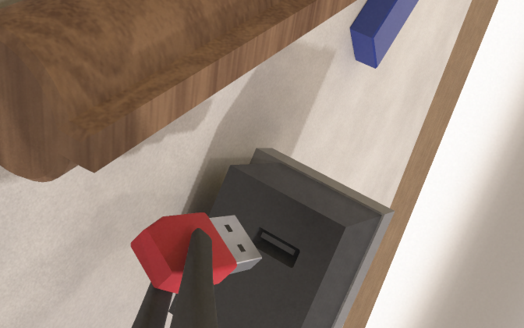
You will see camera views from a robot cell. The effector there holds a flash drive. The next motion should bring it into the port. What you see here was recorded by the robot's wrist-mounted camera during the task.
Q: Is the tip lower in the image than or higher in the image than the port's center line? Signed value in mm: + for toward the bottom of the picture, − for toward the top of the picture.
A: -3

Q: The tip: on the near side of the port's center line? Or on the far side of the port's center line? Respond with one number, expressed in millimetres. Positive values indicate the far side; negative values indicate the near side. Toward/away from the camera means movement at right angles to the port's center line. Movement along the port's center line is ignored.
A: 1

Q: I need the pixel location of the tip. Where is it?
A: (242, 241)

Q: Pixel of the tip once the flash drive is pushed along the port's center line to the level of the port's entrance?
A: (269, 234)

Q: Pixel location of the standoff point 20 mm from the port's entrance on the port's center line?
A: (238, 258)

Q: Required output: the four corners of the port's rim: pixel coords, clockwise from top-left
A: (258, 225), (300, 250), (292, 268), (250, 244)

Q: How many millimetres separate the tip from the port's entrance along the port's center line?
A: 15 mm

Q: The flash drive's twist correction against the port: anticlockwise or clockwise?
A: The twist correction is anticlockwise.

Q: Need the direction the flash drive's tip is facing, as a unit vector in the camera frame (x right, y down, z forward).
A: [0.48, 0.07, 0.87]

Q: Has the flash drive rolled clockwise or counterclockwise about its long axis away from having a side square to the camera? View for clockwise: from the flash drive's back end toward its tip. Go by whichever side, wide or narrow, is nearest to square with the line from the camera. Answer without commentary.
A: counterclockwise

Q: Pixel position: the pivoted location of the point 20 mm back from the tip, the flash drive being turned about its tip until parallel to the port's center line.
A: (198, 253)

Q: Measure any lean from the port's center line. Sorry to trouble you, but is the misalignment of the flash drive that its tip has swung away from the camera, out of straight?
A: No

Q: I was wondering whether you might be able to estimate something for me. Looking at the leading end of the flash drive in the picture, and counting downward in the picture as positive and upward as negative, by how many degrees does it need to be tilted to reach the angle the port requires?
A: -3°

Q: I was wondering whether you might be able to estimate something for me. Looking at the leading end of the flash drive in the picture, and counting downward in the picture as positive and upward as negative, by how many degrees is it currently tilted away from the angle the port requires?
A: +3°

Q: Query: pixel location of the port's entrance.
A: (275, 247)
